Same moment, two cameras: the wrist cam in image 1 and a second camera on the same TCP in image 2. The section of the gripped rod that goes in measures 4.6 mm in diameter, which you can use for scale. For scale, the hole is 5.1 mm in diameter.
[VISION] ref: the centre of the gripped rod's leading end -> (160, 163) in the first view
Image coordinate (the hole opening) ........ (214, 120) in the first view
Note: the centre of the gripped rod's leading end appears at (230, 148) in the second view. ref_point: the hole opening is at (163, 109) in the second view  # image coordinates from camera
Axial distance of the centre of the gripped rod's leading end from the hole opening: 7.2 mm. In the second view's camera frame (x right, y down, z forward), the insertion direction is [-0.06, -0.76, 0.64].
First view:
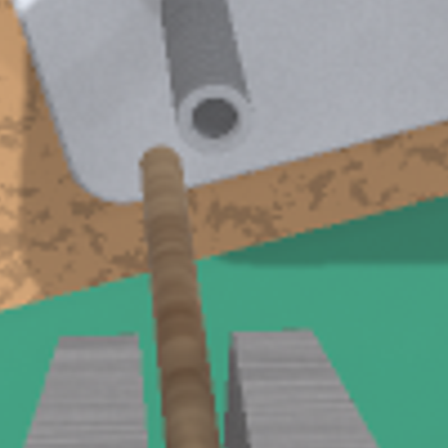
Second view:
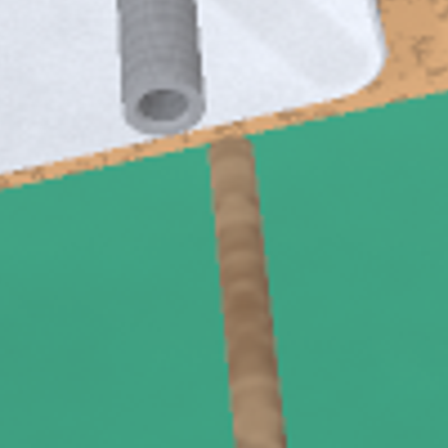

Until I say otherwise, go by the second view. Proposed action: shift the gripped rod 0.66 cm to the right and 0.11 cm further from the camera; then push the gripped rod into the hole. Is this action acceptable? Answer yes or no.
No. That move goes the wrong way. Shift the gripped rod 0.66 cm to the left and 0.11 cm further from the camera. Then guide it straight in.
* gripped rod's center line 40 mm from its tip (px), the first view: (184, 374)
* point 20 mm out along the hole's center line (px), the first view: (230, 207)
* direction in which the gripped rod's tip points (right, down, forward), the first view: [-0.02, -0.40, 0.91]
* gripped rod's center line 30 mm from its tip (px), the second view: (255, 395)
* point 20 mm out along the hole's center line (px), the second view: (174, 259)
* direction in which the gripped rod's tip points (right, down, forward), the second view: [-0.06, -0.76, 0.64]
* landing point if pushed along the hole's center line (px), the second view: (225, 96)
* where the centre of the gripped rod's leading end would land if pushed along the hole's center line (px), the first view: (157, 133)

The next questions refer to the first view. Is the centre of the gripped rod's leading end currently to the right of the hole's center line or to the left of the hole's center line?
left

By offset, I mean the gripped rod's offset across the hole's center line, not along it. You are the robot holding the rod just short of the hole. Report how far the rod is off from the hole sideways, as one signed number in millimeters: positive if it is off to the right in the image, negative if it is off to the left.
-6.6 mm
